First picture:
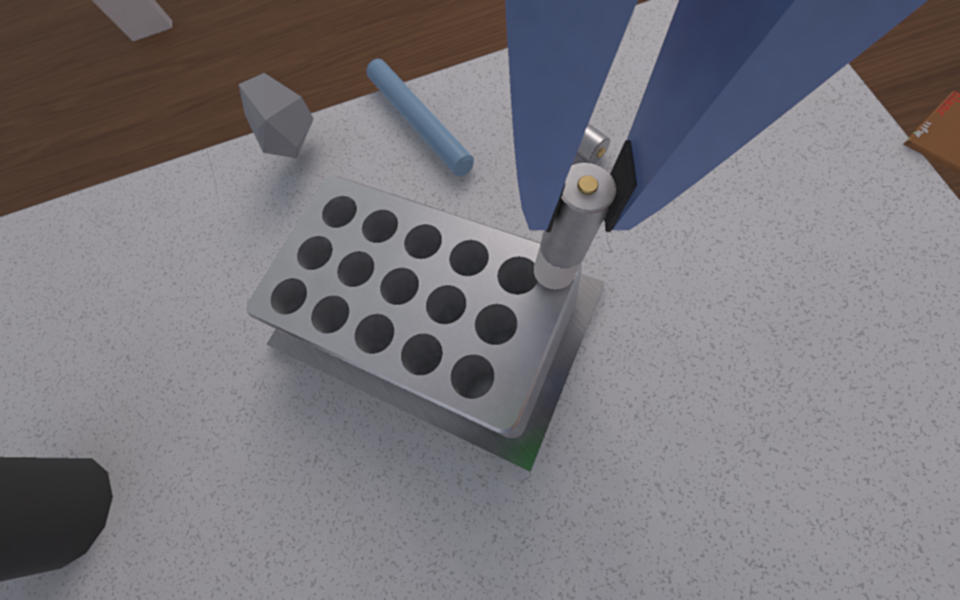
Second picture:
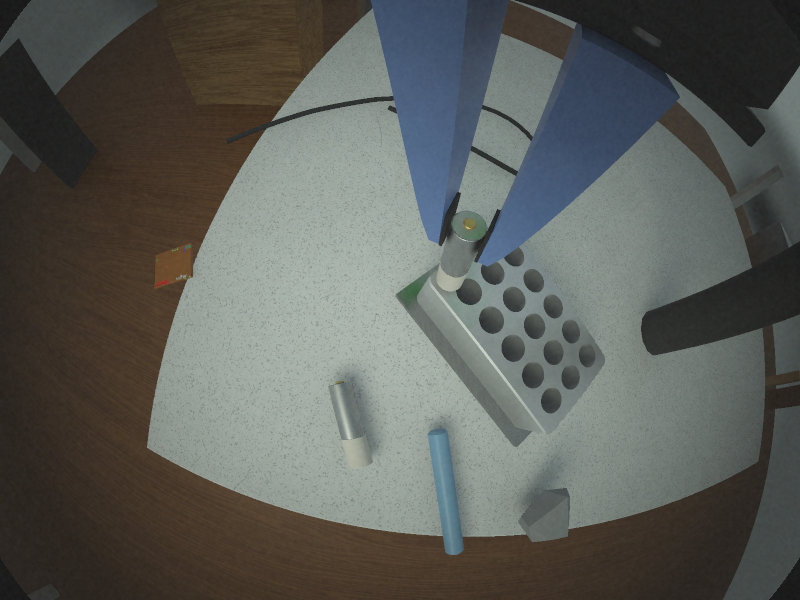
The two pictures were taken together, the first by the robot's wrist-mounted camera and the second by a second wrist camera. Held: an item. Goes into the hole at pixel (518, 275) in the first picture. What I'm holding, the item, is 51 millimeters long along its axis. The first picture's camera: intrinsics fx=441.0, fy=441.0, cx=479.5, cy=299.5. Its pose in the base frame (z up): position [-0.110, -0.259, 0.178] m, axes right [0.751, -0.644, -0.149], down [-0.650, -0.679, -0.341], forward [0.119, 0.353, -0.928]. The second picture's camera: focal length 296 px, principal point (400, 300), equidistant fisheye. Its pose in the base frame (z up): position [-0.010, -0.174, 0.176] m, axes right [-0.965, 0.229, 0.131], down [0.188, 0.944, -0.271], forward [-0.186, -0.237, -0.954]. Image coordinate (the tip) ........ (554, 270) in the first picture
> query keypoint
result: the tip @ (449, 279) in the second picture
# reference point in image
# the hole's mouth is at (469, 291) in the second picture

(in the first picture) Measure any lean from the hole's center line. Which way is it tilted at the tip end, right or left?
left
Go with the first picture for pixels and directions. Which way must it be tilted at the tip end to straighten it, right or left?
right
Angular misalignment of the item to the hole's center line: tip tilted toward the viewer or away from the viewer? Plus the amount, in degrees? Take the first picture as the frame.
0°
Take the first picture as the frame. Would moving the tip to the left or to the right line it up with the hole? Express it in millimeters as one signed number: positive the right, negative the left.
-13
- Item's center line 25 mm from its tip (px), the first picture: (567, 236)
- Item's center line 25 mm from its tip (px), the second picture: (458, 256)
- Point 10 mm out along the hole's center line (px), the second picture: (476, 285)
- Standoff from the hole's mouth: 2 mm
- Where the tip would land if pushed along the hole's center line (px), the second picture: (448, 280)
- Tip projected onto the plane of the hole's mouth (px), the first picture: (554, 272)
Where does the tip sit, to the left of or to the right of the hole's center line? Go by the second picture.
Left
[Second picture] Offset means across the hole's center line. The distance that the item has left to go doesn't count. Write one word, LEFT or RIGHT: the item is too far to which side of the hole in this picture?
LEFT
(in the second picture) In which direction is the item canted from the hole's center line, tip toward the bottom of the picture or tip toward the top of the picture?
Down
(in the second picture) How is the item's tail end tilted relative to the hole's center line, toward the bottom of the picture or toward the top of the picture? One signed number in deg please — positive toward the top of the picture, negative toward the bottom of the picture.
4
